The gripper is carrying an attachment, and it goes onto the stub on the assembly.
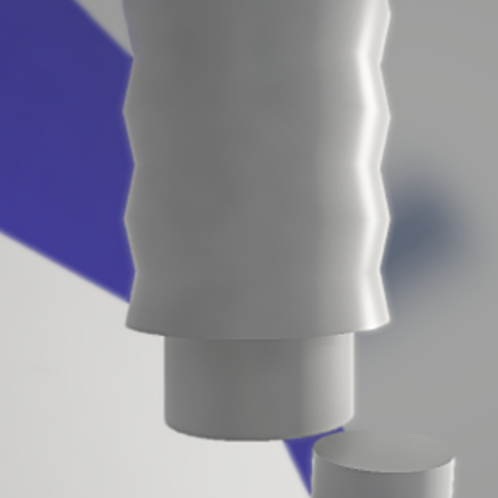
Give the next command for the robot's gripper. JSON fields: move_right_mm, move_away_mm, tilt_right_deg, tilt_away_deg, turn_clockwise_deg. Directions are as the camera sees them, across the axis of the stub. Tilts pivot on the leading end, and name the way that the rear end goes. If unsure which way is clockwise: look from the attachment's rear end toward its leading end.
{"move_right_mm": 15.5, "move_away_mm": -7.0, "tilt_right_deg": 3, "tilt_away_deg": -1, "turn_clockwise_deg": 0}
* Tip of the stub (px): (384, 448)
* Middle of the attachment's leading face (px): (260, 417)
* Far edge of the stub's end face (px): (380, 429)
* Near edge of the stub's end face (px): (388, 472)
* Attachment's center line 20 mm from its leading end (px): (260, 260)
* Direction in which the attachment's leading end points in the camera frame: [0.00, 1.00, 0.04]
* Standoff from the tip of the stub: 1.5 mm
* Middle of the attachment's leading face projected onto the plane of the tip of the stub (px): (259, 428)
